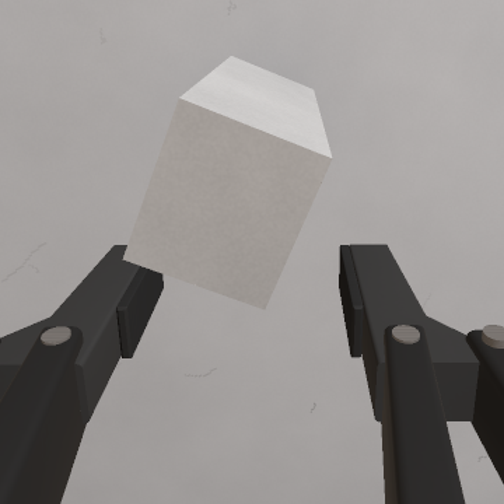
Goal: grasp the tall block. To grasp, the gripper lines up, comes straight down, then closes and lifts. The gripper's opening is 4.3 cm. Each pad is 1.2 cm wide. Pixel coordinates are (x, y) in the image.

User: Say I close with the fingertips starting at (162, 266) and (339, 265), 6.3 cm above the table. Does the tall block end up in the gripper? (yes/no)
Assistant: no
